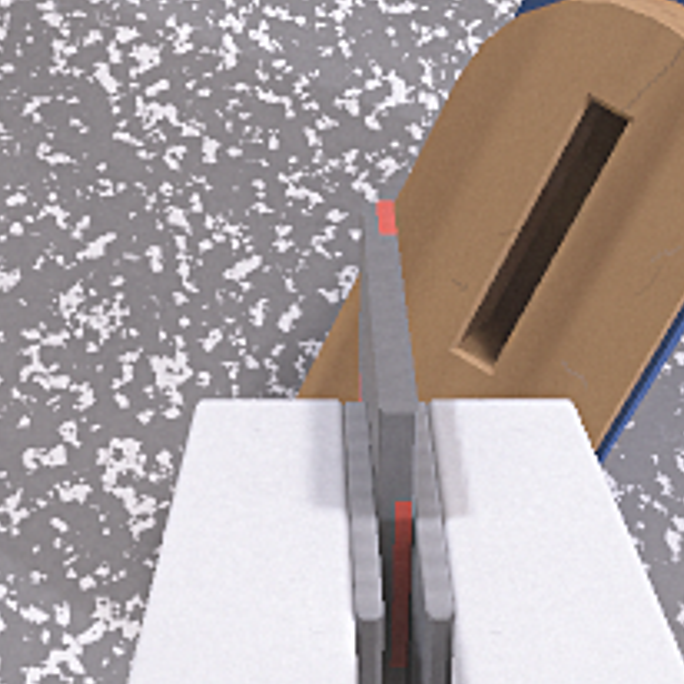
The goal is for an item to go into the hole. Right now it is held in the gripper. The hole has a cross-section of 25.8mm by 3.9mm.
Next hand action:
Swing the item's tail end 19.5° left and 10.1° up in the image, pivoting on its leading end. Twist it 24.5° clockwise, as seen from its tail end. Shift the item 0.0023 m right and 0.0012 m up in the image. Then slide it straight in.
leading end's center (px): (373, 361)
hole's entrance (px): (539, 238)
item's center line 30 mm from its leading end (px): (392, 583)
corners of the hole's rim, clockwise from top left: (589, 100), (628, 121), (491, 369), (455, 348)
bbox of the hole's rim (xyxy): [455, 100, 628, 369]
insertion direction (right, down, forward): [0.34, -0.30, 0.89]
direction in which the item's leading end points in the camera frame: [0.00, -0.48, 0.88]
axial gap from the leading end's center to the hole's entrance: 0.0416 m
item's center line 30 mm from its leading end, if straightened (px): (212, 488)
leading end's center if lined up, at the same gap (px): (405, 347)
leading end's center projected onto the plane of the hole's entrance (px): (513, 250)
